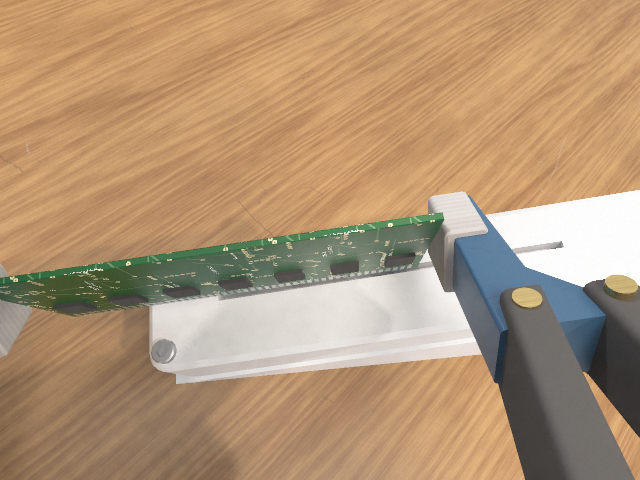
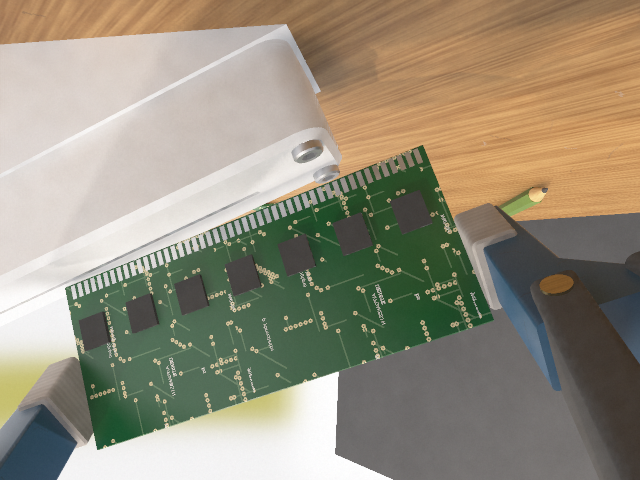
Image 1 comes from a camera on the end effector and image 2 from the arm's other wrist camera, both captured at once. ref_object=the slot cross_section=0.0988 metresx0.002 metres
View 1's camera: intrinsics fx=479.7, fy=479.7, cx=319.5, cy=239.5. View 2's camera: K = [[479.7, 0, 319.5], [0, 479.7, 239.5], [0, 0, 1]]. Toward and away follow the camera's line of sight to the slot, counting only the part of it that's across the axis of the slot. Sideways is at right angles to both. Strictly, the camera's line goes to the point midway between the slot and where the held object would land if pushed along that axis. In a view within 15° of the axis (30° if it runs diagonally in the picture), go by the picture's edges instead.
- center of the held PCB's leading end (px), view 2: [232, 221]
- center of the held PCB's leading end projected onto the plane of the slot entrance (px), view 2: [227, 207]

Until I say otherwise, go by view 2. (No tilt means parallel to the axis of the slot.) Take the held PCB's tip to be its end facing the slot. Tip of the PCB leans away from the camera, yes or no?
Yes
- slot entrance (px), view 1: [385, 271]

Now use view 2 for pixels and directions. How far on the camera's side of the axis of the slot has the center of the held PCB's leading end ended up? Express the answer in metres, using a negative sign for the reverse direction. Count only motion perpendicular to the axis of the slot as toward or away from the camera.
0.018

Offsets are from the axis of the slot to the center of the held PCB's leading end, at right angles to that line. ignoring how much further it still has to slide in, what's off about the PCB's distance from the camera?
it's too close
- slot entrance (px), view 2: [92, 270]
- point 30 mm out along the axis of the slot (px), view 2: [127, 380]
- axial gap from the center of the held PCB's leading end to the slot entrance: 0.004 m

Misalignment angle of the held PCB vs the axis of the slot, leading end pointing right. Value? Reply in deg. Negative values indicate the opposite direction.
5
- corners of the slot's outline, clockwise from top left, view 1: [225, 293], [553, 242], [555, 248], [225, 299]
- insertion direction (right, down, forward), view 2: [-0.37, -0.91, 0.17]
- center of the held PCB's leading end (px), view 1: [244, 289]
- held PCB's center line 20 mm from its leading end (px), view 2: [255, 298]
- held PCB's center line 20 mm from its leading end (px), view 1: [226, 274]

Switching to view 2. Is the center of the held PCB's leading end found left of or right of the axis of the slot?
right
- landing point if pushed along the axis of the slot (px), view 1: [248, 292]
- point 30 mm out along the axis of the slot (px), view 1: [385, 235]

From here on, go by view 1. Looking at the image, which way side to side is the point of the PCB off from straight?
Left
